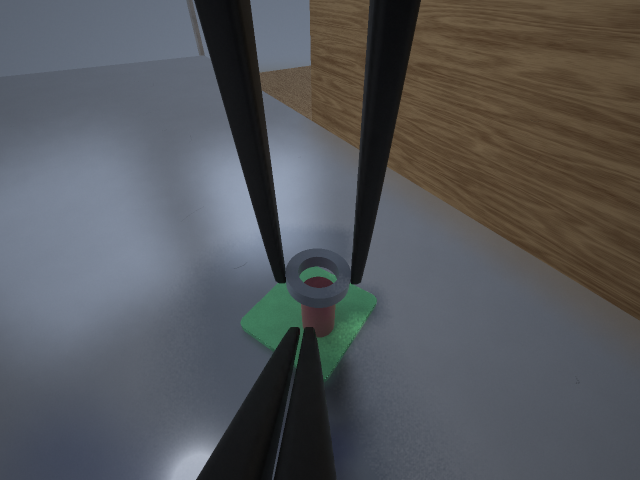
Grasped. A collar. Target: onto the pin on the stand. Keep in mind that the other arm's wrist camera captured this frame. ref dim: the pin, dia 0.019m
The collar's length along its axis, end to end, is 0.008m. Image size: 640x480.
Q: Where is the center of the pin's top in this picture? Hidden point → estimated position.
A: [318, 290]
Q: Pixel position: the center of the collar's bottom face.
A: [317, 281]
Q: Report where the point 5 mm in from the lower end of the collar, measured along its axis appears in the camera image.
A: [318, 275]
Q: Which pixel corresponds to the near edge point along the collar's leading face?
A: [318, 308]
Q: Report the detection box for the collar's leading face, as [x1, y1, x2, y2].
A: [286, 258, 348, 308]
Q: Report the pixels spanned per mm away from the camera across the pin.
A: 1.5
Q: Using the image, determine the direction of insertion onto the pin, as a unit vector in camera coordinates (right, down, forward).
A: [0.00, 0.74, 0.67]
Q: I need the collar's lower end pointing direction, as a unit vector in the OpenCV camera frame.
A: [-0.06, 0.73, 0.68]
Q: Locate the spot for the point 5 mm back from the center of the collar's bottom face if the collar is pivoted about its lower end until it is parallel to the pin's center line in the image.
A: [317, 274]
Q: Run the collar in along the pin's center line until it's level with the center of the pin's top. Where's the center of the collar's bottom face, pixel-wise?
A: [317, 288]
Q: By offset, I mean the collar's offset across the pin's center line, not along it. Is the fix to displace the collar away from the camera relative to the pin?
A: No
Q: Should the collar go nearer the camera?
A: Yes
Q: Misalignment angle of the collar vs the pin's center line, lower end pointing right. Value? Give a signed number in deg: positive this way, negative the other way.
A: -3
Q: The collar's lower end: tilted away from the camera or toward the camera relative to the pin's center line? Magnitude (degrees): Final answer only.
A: away, 1°
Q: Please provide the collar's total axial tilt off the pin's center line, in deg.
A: 4°
